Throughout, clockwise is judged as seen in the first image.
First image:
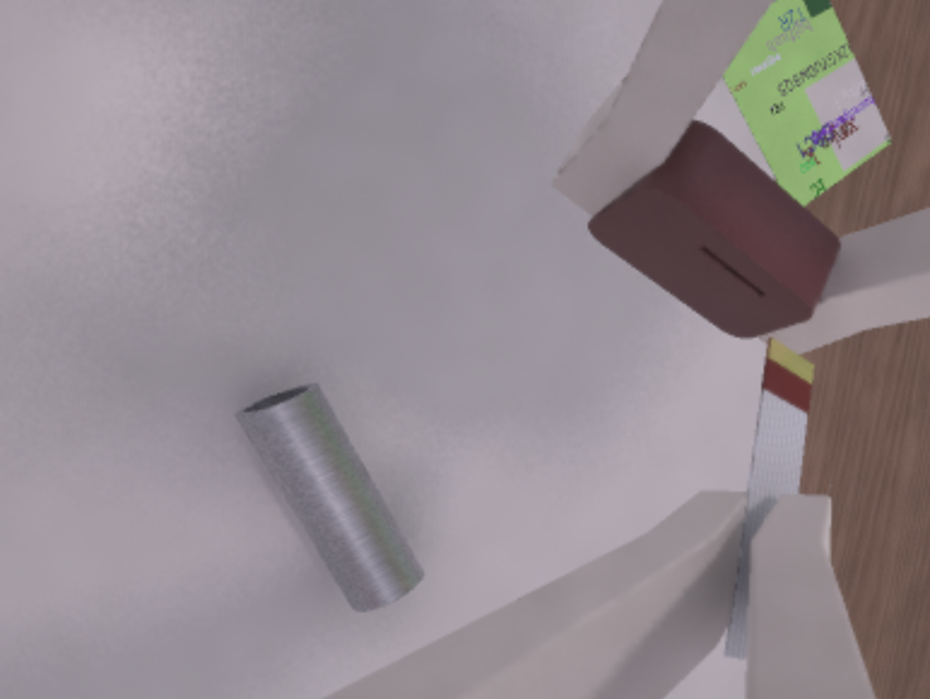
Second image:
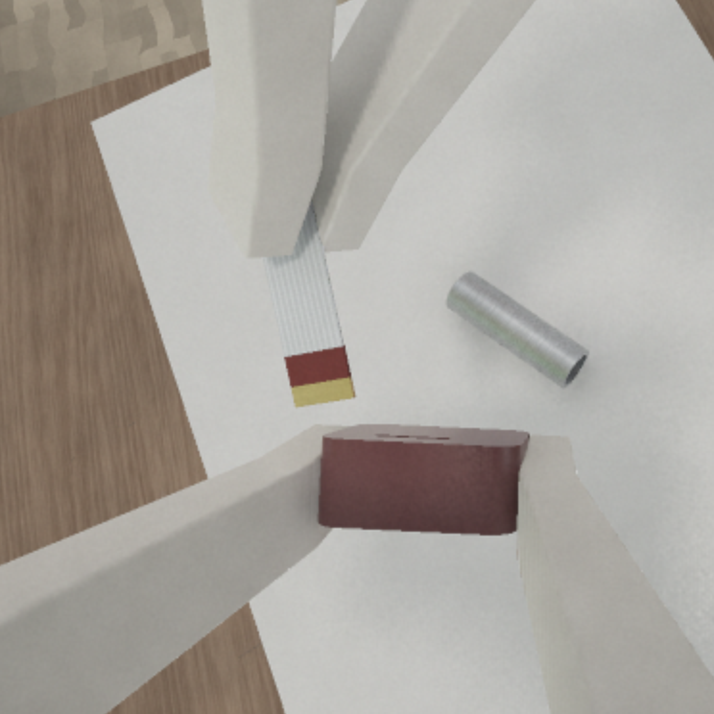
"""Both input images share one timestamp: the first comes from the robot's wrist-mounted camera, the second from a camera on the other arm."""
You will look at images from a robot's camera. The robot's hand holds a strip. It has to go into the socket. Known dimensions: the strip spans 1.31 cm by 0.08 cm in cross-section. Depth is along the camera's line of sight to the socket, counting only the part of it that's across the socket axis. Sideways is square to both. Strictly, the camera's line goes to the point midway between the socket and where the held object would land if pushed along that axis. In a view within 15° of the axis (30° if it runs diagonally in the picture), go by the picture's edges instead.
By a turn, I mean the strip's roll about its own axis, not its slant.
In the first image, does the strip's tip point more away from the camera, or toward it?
away

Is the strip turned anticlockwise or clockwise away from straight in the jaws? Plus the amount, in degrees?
anticlockwise, 28 degrees

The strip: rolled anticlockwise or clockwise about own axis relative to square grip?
anticlockwise
